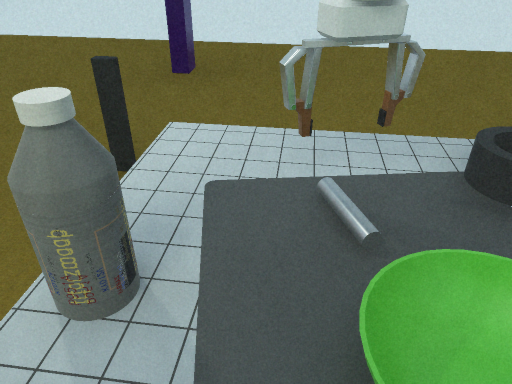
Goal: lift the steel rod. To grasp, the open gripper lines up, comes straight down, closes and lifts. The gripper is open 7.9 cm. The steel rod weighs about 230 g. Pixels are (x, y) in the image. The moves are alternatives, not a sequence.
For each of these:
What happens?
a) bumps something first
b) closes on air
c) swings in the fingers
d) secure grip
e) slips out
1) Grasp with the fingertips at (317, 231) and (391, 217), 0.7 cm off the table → d
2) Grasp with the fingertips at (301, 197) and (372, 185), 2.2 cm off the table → b
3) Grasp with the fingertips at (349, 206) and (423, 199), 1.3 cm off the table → a
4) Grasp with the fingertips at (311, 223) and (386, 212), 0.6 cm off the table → d
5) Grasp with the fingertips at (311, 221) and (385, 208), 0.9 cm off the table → d
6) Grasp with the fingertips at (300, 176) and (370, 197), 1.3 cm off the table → e
